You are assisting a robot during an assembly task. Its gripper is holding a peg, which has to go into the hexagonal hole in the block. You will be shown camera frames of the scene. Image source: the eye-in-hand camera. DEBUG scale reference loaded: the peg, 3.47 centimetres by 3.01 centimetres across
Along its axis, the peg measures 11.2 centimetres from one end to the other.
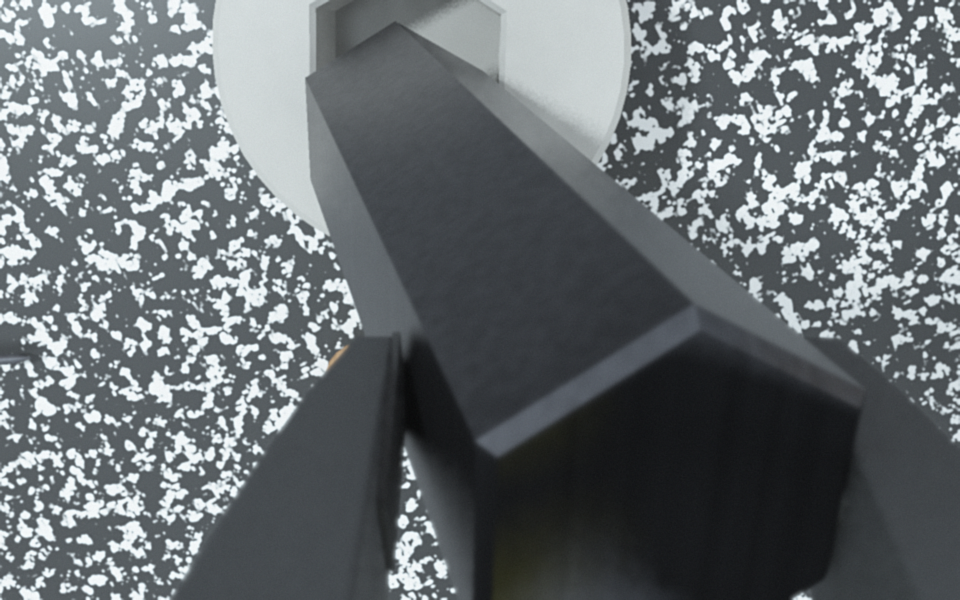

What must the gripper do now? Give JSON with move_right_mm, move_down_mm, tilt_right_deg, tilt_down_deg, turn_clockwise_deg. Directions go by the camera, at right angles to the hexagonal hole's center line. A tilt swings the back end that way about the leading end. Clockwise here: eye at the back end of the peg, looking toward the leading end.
{"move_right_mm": 1.6, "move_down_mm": -9.2, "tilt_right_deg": -15, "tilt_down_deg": -10, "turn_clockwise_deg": 2}
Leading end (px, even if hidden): (395, 123)
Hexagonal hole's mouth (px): (407, 66)
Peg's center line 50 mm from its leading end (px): (467, 226)
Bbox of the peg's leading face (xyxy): [312, 34, 474, 207]
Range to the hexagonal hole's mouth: 18.2 cm
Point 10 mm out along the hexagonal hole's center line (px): (402, 68)
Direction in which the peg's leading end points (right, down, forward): [-0.26, -0.42, 0.87]
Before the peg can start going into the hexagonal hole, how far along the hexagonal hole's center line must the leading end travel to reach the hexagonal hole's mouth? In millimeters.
Hard to tell from nearly end-on: roughly 0 to 19 mm. A look from the side would settle it.
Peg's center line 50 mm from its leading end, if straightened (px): (358, 159)
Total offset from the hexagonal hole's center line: 9 mm
